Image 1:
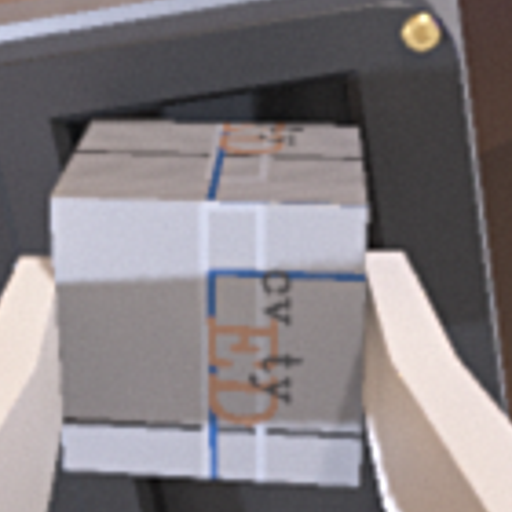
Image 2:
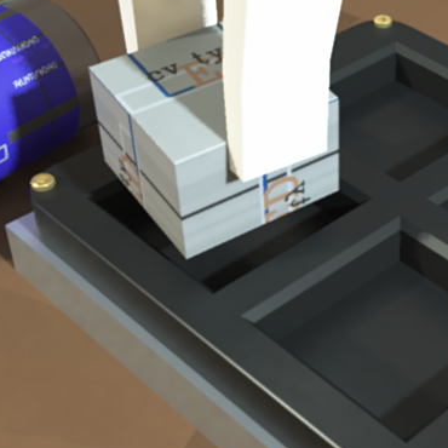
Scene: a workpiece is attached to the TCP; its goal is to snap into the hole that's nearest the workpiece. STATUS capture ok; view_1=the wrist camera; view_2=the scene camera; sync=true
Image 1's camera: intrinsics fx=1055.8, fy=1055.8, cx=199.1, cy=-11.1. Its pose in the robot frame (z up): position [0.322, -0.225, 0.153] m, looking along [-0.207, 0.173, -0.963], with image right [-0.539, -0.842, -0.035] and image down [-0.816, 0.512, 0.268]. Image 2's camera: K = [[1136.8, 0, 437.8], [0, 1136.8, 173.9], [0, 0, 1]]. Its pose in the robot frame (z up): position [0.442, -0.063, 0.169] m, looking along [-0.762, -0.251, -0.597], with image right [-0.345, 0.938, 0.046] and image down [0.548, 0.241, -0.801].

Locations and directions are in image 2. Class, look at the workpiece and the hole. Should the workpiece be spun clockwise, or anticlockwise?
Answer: anticlockwise
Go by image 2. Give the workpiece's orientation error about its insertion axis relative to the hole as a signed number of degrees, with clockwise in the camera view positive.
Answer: 9°
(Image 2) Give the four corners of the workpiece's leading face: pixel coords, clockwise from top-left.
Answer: [105, 161], [250, 104], [338, 190], [186, 259]
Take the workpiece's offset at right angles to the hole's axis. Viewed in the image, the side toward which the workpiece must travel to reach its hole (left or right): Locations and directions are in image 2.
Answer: Right
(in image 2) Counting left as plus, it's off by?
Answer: 2 mm
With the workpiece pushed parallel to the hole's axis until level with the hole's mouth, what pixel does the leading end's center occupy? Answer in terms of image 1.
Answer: [225, 222]
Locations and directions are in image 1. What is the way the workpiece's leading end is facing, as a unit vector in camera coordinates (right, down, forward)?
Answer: [0.10, -0.23, 0.97]
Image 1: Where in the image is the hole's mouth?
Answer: [228, 233]
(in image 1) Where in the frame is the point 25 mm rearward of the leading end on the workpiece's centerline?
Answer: [210, 332]
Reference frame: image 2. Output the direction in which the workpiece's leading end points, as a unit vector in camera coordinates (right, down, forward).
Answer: [-0.06, 0.75, 0.66]
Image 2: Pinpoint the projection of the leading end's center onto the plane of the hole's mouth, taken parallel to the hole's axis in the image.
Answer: [223, 200]
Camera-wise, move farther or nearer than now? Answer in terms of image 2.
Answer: Farther
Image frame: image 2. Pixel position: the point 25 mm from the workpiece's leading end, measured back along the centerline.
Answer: [213, 92]
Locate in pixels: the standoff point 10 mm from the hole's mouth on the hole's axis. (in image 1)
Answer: [227, 265]
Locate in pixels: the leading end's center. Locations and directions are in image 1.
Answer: [225, 245]
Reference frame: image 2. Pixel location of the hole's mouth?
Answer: [229, 196]
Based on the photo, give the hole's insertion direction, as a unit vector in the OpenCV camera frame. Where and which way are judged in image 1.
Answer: [0.04, -0.27, 0.96]
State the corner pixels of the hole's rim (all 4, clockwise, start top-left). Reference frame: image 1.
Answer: [63, 127], [346, 82], [385, 334], [119, 371]
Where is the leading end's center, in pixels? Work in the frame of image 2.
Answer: [221, 176]
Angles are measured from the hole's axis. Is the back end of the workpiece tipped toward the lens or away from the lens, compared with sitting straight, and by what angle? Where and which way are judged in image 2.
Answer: Toward the lens, 4°
